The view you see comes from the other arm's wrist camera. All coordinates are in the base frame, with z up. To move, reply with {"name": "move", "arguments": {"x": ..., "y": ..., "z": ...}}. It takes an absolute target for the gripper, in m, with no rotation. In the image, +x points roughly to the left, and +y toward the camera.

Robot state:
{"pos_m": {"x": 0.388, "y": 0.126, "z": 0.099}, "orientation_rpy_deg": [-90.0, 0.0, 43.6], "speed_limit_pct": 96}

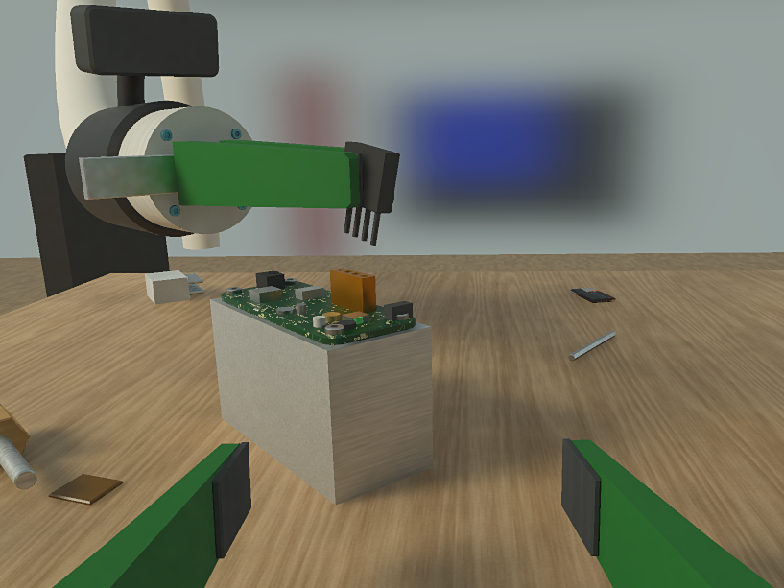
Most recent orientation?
[-90.0, 0.0, 43.6]
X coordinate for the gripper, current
0.388
